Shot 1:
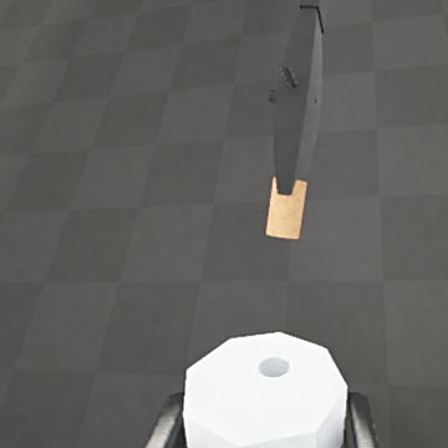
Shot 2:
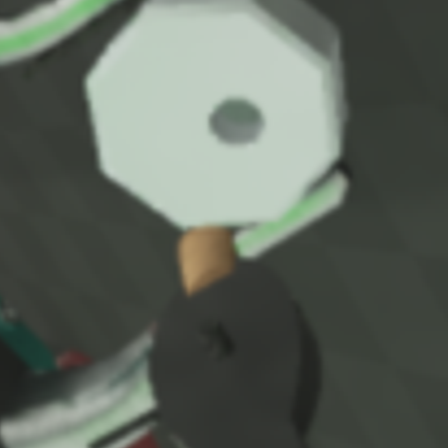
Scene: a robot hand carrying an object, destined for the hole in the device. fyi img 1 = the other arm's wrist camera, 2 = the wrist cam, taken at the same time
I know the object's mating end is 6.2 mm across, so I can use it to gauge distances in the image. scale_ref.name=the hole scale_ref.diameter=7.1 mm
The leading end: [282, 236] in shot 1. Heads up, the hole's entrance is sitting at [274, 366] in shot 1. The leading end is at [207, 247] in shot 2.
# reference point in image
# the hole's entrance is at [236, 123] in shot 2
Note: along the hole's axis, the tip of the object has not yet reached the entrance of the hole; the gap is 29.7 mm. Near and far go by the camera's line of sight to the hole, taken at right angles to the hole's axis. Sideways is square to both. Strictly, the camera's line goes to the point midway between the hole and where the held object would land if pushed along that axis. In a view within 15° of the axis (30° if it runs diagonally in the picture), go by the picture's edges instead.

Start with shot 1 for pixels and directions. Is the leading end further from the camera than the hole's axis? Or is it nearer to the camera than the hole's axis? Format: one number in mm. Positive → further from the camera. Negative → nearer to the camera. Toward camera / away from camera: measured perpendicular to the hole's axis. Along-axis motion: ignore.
-0.9
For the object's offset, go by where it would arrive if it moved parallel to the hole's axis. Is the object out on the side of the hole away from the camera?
No
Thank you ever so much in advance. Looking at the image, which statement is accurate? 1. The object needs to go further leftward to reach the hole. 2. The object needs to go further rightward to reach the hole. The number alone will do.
1
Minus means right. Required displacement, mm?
2.2 mm
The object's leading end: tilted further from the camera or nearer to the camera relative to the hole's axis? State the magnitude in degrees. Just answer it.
12° nearer
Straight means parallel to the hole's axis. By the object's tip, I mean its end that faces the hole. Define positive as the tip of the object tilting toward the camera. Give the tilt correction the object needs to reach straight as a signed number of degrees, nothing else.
-12
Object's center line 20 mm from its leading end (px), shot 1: [297, 127]
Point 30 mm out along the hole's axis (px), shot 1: [270, 233]
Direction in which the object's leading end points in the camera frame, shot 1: [-0.14, 0.98, 0.11]
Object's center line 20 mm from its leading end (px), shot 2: [230, 342]
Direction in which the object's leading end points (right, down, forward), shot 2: [-0.30, -0.35, 0.89]
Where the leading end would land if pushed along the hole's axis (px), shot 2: [242, 138]
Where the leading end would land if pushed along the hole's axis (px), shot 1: [284, 368]
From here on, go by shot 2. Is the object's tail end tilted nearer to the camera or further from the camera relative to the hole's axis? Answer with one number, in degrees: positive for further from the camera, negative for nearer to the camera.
-6
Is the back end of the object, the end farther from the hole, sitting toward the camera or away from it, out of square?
Toward the camera
